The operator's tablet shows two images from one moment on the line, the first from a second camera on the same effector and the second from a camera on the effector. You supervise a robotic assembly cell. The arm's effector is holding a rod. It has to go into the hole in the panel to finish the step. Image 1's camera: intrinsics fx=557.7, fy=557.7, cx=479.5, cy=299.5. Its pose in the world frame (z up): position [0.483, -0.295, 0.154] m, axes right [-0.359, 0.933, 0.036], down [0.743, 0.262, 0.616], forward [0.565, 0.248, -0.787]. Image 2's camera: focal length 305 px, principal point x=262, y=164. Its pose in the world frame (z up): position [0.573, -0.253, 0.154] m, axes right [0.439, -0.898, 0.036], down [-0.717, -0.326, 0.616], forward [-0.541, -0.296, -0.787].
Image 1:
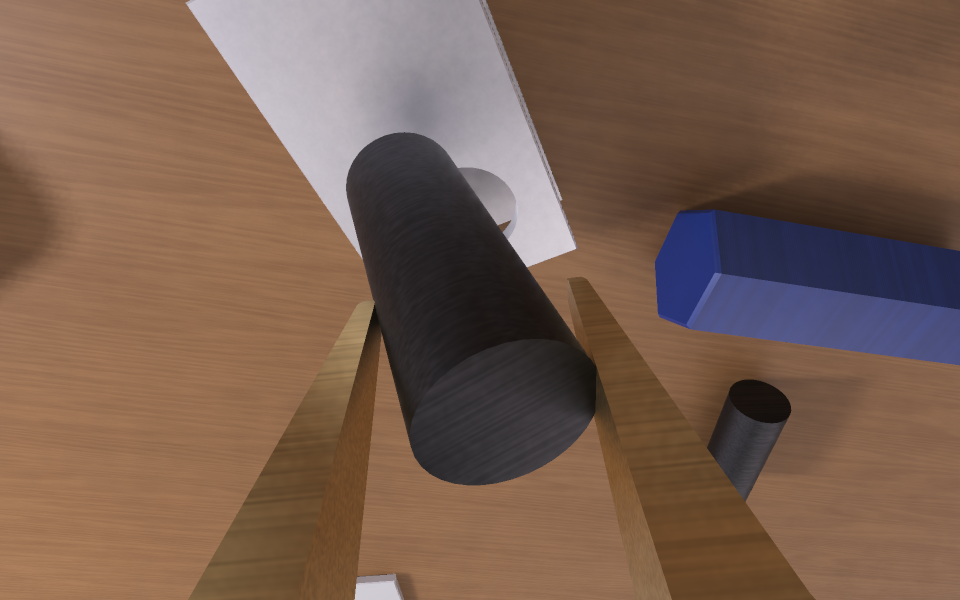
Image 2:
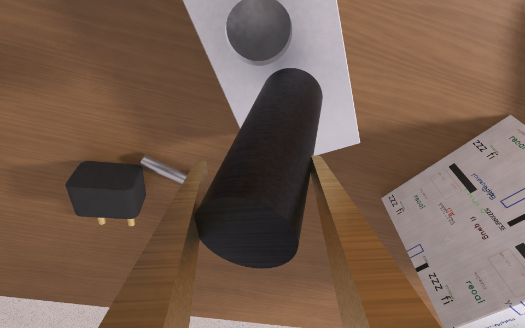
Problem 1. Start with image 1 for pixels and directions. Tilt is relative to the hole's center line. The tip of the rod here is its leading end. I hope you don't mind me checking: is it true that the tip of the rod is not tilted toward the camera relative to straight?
Yes
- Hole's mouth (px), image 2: x=259, y=32
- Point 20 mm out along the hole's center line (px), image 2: x=260, y=49
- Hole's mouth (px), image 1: x=466, y=215
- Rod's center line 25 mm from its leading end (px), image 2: x=279, y=134
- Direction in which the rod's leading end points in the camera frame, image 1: [-0.29, -0.56, 0.78]
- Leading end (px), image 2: x=291, y=97
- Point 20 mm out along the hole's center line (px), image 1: x=468, y=260

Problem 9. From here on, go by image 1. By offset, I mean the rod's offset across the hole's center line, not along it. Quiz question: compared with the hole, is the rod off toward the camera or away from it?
Toward it

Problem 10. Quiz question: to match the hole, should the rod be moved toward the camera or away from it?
Away from it
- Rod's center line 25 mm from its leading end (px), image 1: x=430, y=248
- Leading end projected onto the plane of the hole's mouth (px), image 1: x=408, y=150
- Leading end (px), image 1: x=403, y=187
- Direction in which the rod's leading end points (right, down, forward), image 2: [0.22, -0.61, 0.76]
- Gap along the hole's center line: 0.0184 m
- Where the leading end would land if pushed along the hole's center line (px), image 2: x=286, y=78
